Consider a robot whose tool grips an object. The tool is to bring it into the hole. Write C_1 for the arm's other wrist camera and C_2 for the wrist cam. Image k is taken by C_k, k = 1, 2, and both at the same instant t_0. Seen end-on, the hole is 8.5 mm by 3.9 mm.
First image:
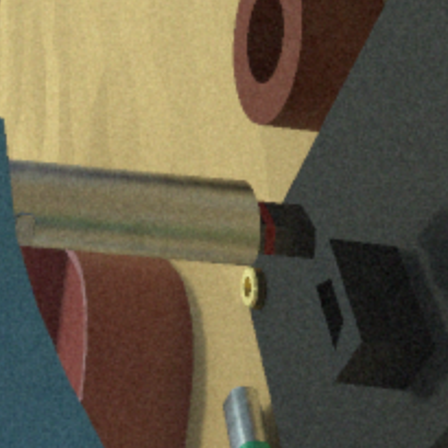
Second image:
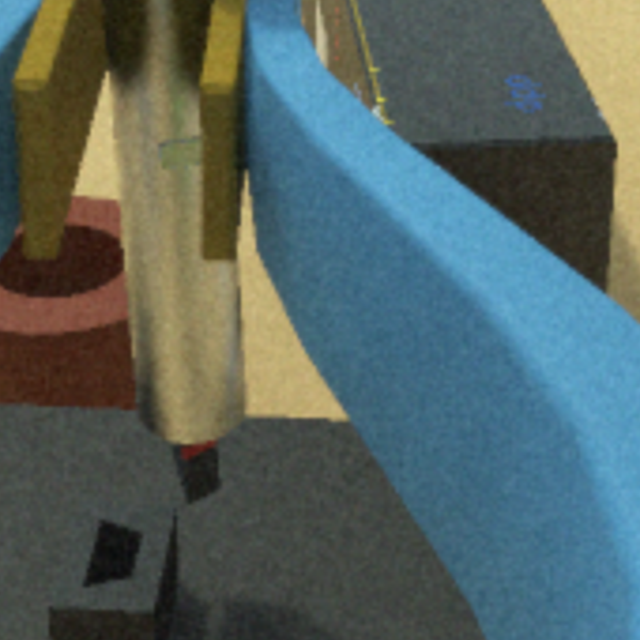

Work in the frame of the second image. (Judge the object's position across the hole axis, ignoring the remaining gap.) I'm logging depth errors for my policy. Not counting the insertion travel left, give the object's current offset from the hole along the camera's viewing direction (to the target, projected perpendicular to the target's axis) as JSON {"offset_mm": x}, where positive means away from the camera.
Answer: {"offset_mm": 5}

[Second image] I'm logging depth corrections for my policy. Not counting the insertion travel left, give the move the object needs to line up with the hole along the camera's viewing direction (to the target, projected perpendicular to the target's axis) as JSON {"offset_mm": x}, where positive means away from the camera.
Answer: {"offset_mm": -5}

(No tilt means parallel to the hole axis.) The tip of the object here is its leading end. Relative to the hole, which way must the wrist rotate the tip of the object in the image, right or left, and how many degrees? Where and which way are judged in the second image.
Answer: Left, 2 degrees

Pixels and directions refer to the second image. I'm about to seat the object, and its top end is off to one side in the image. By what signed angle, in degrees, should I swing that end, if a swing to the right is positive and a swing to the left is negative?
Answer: 2°

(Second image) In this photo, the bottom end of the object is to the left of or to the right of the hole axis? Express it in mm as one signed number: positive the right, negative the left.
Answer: 7

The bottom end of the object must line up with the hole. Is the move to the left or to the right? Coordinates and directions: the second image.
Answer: left

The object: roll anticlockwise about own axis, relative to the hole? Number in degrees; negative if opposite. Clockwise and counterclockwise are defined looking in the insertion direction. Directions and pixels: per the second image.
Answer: 18

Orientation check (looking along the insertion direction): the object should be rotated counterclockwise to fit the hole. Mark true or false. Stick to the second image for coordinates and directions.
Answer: False

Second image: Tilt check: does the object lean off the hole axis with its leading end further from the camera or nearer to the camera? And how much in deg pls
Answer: 0 degrees
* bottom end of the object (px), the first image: [306, 228]
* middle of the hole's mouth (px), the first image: [331, 308]
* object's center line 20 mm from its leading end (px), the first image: [136, 212]
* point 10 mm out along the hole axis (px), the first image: [245, 298]
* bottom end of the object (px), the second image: [197, 476]
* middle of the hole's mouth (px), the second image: [114, 553]
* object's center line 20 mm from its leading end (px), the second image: [182, 273]
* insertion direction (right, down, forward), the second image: [0.00, 0.93, 0.36]
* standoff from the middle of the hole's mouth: 3 mm
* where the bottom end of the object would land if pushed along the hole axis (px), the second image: [198, 509]
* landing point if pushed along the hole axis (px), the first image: [335, 231]
